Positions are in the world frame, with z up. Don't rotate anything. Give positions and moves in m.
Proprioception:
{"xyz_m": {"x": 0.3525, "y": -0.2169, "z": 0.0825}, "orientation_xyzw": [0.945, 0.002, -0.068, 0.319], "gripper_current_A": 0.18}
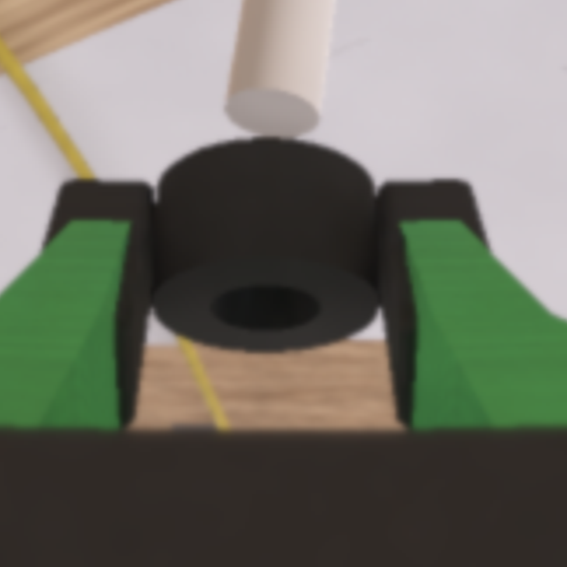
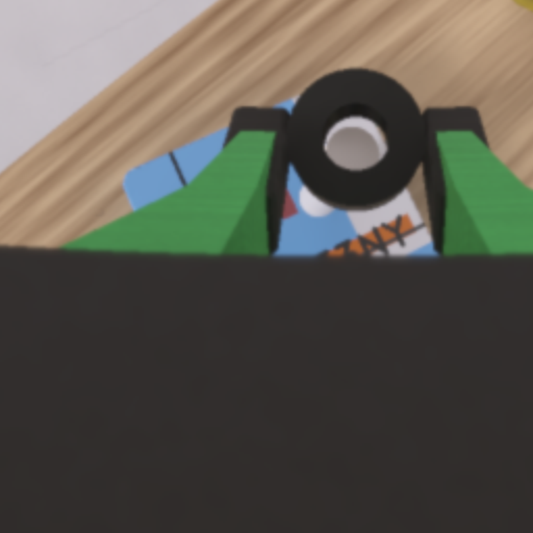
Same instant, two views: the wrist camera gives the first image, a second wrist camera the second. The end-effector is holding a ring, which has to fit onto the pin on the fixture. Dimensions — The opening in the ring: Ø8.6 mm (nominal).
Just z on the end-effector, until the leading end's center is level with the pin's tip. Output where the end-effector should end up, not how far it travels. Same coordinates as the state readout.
{"x": 0.3525, "y": -0.2169, "z": 0.0749}
